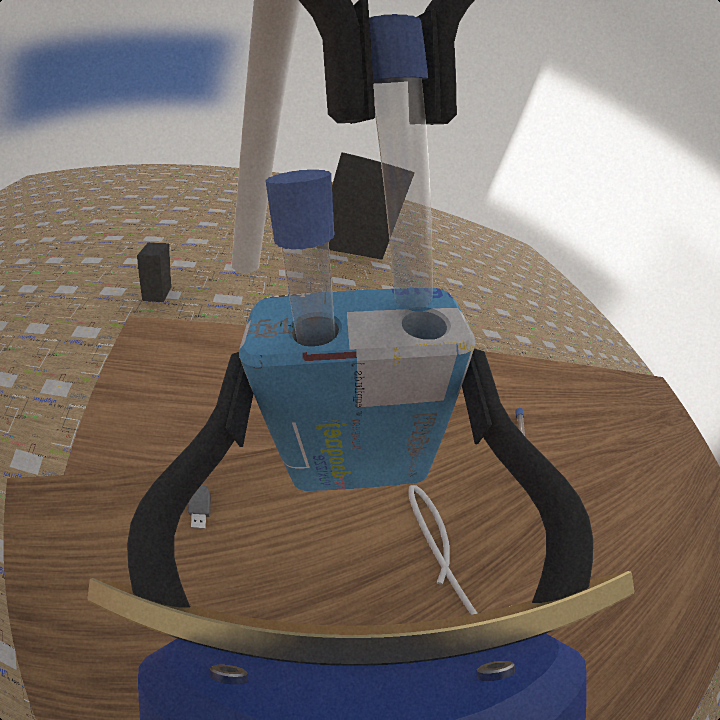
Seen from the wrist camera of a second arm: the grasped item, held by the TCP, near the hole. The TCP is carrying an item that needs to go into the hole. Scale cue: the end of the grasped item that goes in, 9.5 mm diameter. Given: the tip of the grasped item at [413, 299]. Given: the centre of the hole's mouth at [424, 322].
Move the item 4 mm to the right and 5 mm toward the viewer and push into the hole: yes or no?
No. Swing the item's rear end 7 degrees to the right, pivoting on its tip. Then make that move, and guide it straight in.

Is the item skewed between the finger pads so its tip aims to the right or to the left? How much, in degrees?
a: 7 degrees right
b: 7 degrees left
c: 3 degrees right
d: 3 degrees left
a
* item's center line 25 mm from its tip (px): [408, 203]
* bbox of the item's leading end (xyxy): [396, 290, 430, 309]
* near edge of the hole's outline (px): [423, 336]
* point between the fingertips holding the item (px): [394, 121]
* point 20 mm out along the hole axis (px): [435, 246]
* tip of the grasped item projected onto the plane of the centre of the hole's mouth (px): [412, 308]
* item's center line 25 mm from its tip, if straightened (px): [422, 203]
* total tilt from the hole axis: 7 degrees
